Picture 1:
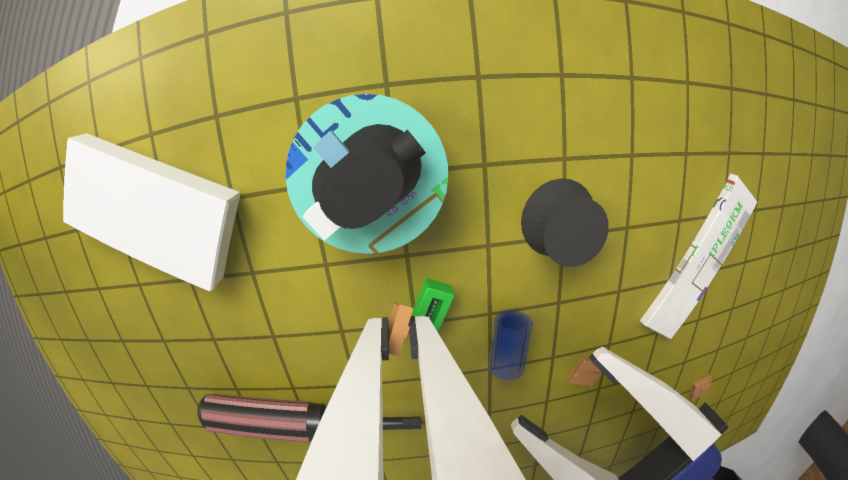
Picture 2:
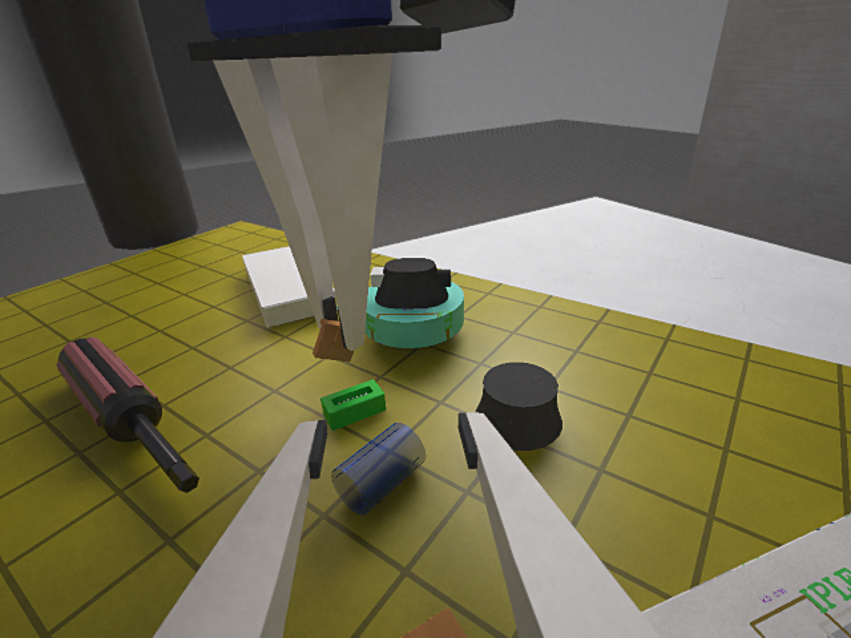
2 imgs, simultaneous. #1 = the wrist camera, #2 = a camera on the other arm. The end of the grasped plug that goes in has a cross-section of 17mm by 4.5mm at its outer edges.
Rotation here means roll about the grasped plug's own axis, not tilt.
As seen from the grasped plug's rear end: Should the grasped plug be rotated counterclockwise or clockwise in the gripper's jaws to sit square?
Counterclockwise

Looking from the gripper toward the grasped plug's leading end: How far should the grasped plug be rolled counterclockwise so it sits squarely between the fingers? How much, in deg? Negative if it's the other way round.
19
